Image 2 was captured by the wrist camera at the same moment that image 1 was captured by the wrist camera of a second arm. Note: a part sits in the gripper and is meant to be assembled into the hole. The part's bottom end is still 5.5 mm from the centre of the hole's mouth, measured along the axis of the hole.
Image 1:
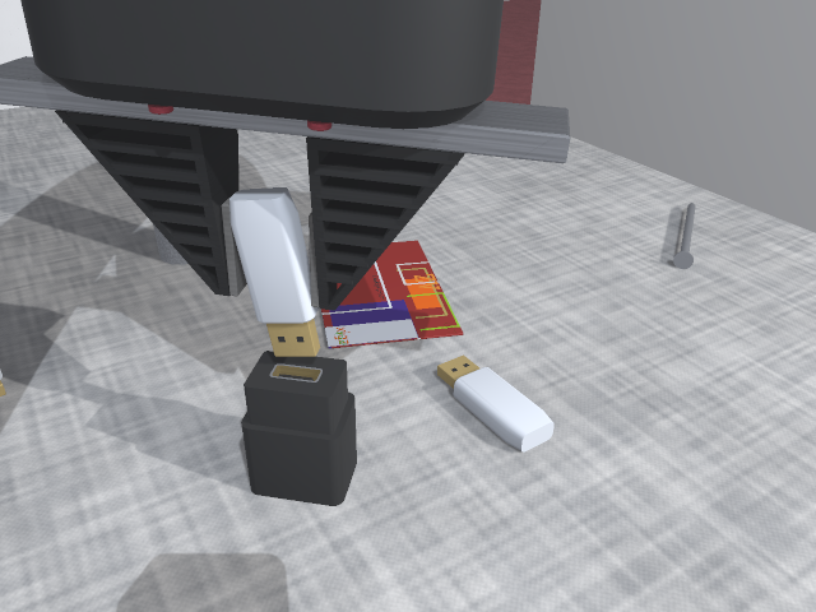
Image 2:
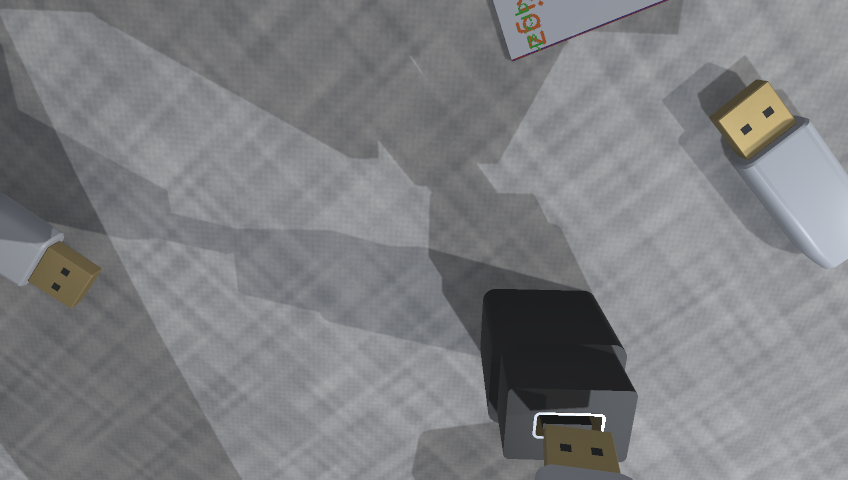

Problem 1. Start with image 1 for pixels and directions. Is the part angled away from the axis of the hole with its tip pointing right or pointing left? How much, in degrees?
7.7° right

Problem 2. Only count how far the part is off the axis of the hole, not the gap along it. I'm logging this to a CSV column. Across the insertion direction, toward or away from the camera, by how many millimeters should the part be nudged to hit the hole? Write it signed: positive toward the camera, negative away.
2.0

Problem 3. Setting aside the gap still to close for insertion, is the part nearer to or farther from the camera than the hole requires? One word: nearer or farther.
farther

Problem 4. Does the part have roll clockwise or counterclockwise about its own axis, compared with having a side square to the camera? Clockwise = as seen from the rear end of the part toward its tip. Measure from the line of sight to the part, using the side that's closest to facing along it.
Clockwise

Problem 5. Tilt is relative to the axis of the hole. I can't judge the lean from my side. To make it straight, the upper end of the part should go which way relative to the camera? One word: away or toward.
toward
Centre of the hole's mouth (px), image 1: [296, 373]
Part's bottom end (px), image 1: [297, 352]
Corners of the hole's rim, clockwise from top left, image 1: [277, 364], [321, 370], [316, 381], [271, 375]
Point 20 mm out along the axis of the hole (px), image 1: [291, 311]
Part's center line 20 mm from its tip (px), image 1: [282, 288]
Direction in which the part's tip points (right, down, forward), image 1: [0.12, 0.85, 0.50]
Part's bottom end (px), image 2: [576, 437]
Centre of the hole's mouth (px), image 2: [568, 426]
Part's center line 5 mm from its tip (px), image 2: [579, 456]
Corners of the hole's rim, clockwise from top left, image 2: [537, 414], [603, 416], [599, 437], [535, 435]
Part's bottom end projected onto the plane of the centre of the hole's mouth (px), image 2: [570, 417]
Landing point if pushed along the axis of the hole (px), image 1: [299, 368]

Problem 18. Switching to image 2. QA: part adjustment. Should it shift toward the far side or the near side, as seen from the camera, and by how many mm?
Far side, 2.0 mm

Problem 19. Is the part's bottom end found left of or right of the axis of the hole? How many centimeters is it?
0.08 cm right
